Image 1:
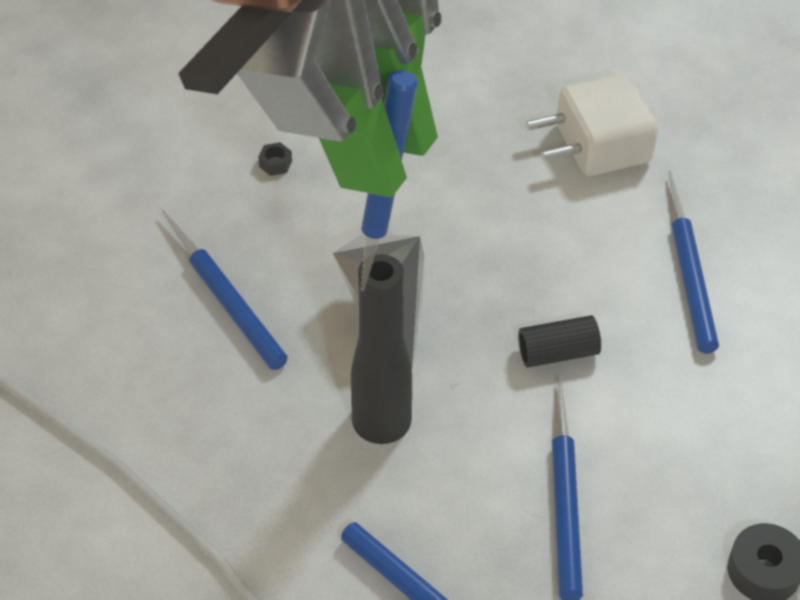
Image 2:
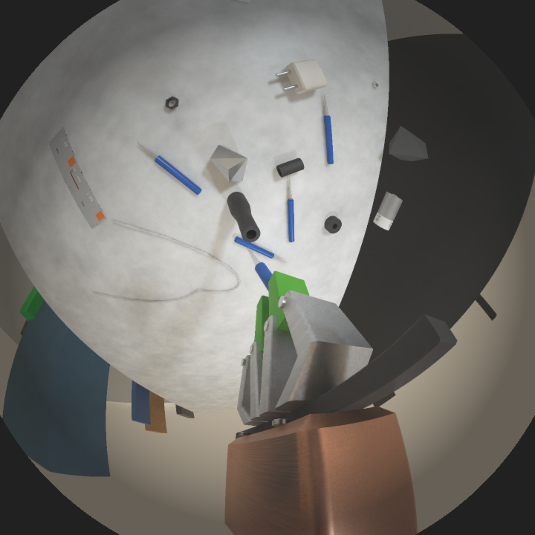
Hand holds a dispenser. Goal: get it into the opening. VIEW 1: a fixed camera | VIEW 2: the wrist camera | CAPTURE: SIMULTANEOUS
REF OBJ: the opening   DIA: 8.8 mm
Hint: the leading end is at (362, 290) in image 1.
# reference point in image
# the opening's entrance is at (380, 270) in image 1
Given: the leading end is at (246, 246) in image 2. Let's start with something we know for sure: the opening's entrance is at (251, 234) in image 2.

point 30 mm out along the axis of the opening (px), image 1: (380, 211)
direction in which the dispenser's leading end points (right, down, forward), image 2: [-0.40, -0.56, 0.73]
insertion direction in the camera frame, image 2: [-0.28, -0.61, 0.74]
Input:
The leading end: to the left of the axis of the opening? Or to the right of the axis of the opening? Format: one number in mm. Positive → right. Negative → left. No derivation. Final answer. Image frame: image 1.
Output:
-6
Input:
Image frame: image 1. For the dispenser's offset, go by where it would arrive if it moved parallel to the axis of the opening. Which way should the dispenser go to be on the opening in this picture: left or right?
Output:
right
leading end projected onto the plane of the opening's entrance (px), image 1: (362, 293)
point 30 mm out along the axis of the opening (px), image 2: (260, 255)
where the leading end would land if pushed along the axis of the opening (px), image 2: (246, 245)
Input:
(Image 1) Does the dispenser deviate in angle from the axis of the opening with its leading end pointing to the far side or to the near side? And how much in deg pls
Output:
near side, 1°
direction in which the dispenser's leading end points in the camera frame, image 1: [-0.14, 0.63, 0.77]
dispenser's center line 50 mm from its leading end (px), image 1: (382, 187)
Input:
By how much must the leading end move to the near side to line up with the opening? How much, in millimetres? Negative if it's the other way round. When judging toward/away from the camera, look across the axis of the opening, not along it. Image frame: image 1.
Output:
-9
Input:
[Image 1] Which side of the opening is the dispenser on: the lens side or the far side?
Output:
the lens side
